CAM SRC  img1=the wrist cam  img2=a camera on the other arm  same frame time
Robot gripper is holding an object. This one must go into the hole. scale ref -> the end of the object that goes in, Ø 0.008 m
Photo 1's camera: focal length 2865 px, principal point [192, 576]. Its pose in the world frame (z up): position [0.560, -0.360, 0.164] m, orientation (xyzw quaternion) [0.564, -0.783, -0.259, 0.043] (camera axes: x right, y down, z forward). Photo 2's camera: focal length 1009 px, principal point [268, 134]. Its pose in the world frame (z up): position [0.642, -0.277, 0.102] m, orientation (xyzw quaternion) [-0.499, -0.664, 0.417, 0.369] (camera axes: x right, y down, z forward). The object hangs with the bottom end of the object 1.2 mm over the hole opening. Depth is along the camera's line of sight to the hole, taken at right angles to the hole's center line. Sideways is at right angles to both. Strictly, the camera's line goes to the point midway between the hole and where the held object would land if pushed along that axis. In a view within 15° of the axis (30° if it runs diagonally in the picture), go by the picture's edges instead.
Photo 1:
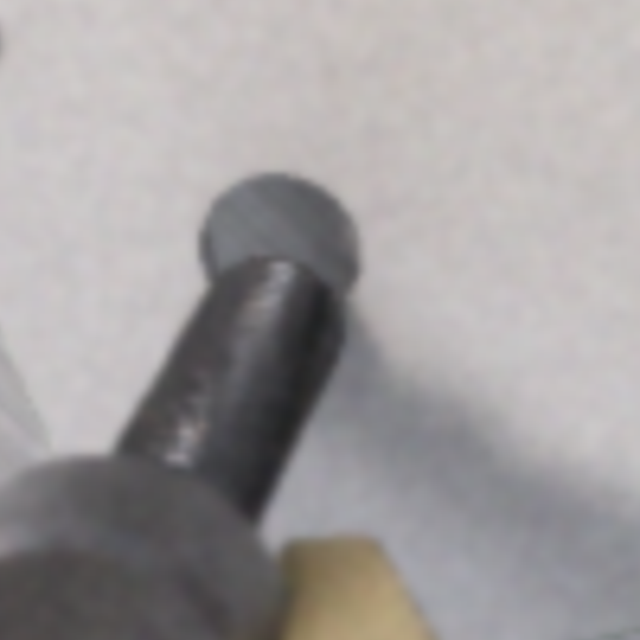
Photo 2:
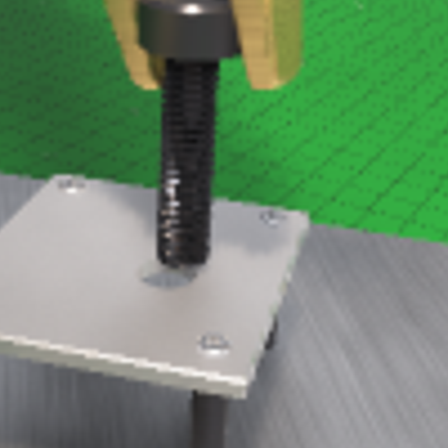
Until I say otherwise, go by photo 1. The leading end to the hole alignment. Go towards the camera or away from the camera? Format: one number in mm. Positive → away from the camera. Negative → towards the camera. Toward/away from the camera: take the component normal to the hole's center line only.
-3.1

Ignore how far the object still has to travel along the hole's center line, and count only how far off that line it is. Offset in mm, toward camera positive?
-3.1 mm

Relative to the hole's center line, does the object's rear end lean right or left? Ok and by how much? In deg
0°

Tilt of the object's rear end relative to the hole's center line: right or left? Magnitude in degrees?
0°
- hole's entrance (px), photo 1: [280, 253]
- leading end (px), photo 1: [273, 322]
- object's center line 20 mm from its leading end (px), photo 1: [186, 486]
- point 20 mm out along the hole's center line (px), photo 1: [194, 408]
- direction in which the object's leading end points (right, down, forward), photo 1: [0.22, -0.45, 0.86]
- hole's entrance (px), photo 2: [166, 272]
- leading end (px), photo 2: [182, 257]
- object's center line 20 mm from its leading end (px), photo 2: [188, 131]
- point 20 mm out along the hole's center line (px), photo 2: [171, 146]
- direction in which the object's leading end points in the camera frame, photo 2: [-0.07, 0.92, 0.38]
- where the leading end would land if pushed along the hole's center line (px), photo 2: [182, 264]
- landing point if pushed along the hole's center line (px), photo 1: [277, 313]

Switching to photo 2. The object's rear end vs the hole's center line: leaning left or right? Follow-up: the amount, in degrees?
0°
